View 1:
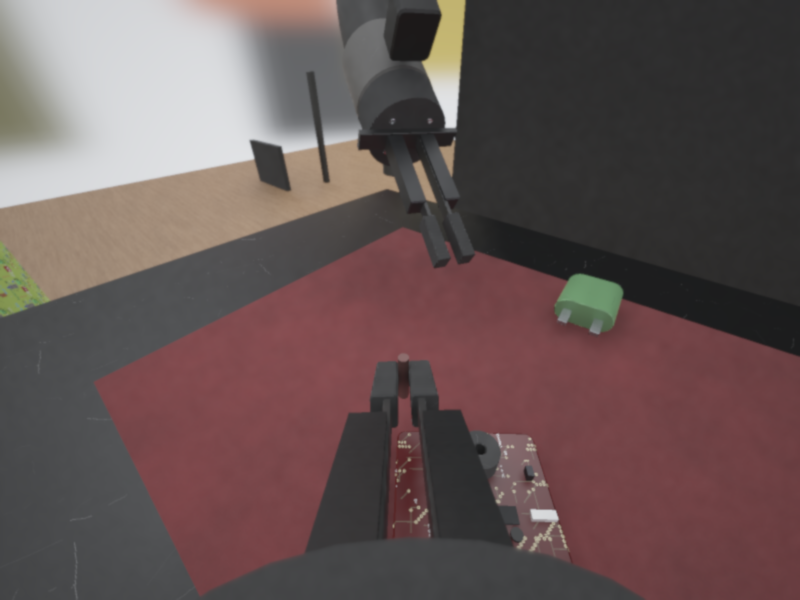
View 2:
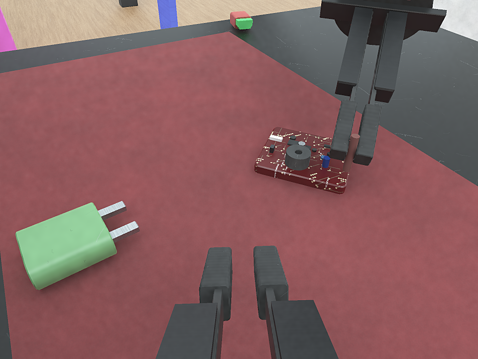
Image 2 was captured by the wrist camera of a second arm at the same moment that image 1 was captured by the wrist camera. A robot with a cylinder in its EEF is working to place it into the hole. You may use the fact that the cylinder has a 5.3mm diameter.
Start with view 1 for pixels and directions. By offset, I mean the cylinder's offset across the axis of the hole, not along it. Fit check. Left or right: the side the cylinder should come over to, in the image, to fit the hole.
Right
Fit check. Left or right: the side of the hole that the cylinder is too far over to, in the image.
Left
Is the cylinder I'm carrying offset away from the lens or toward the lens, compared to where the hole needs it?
It's offset away from the lens.
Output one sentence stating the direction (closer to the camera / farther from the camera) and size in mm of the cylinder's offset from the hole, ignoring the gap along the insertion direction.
The cylinder is 16.6 mm farther from the camera.
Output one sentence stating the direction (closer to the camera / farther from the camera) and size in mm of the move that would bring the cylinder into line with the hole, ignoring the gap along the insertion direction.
Move it 16.6 mm closer to the camera.
